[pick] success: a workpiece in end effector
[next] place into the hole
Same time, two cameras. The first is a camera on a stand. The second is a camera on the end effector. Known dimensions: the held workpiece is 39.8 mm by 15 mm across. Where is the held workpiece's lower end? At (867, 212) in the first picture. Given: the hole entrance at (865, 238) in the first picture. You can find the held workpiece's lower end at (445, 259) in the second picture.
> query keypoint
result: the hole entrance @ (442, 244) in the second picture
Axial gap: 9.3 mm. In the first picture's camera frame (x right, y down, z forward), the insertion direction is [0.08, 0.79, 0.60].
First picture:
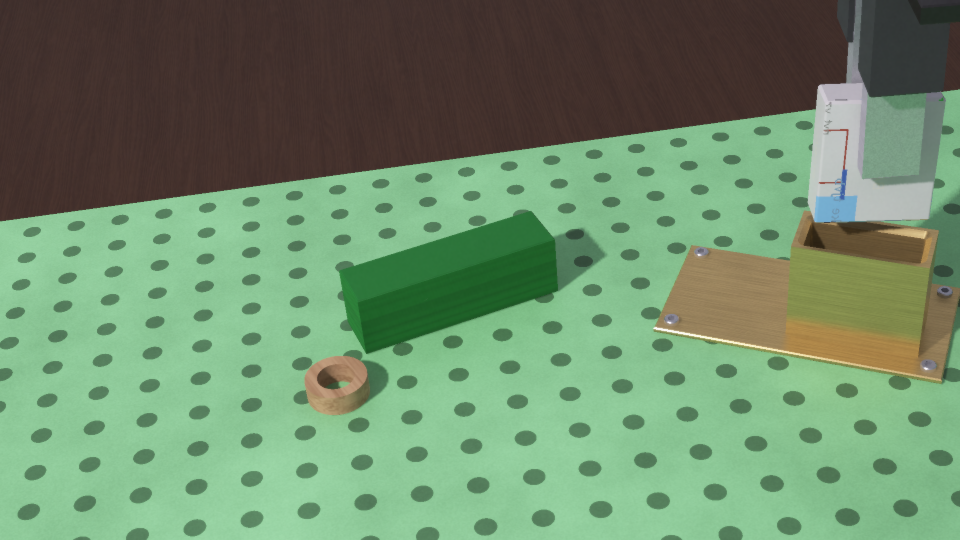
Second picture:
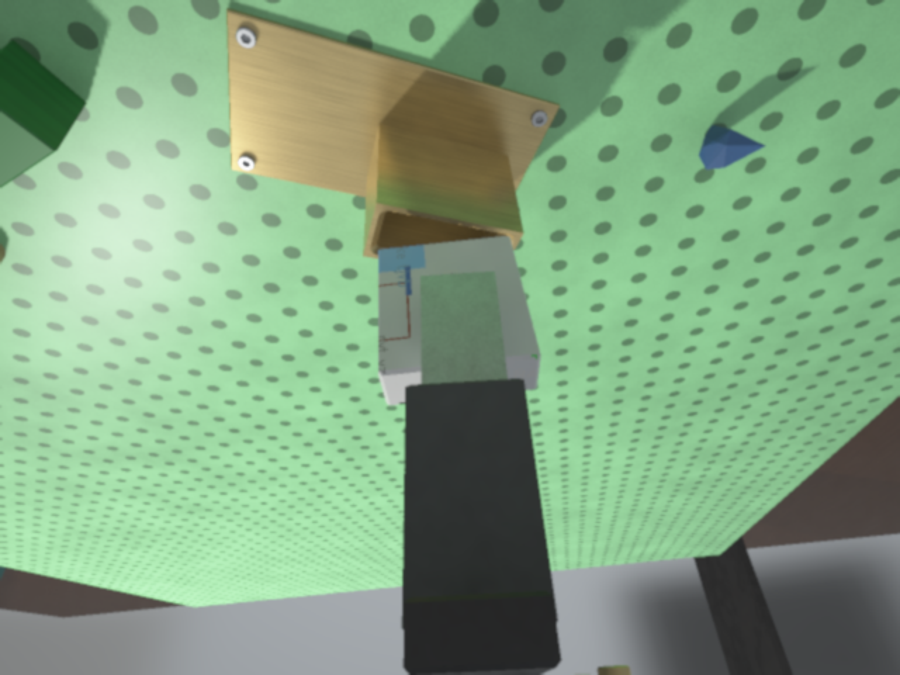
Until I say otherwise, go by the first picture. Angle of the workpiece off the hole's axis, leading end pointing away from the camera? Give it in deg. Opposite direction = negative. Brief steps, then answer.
Leading end at (867, 212)
10 mm back along its center line: (870, 187)
If it were straight, that would be at (869, 188)
The difference has a component of 1.6 px away from the camera
At about 1.61 px/mm, that's 1.6 / 1.61 = 1.0 mm
Its rear end leans asin(1.0 / 10) = 6° that way, so its leading end points toward the camera
Answer: -6
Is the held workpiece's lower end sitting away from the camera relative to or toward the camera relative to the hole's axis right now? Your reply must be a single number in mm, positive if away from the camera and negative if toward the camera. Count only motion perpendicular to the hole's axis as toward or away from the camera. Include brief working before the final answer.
The first picture: leading end at (867, 212), hole at (865, 238)
The second picture: leading end at (445, 259), hole at (442, 244)
Let g be the gap along the axis, d the offset away from the first picture's camera, and s the offset to the right in the first picture
s ≈ 0.0 mm
In the first picture it looks 9.2 mm out along the axis: 0.81 g + 0.59 d = 9.2
In the second picture it looks 4.6 mm out along the axis: 0.7 g - 0.69 d + 0.17 s = 4.6
Solving: g = 9.3 mm, d = 2.8 mm
Answer: +2.8
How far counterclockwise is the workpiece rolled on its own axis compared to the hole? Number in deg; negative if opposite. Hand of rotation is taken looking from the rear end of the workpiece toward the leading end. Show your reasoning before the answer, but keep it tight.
Across its leading end, its midline runs from (813, 213) to (921, 210)
Matched to the hole, that would run from (813, 204) to (922, 220)
So it's rolled about 21° counterclockwise
Answer: +21
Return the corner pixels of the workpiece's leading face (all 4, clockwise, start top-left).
(810, 204), (917, 201), (926, 220), (816, 223)
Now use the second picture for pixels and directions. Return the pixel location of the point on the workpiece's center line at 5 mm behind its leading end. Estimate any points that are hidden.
(446, 270)
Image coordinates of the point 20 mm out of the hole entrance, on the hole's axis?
(445, 292)
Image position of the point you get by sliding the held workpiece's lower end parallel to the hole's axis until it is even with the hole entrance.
(443, 238)
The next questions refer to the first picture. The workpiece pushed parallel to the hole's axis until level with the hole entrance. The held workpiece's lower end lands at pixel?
(865, 233)
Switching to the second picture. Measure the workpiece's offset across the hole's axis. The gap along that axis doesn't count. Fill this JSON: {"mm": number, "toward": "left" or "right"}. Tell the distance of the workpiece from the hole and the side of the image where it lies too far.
{"mm": 0.7, "toward": "right"}
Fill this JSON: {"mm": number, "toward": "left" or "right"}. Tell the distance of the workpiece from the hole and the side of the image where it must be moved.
{"mm": 0.7, "toward": "left"}
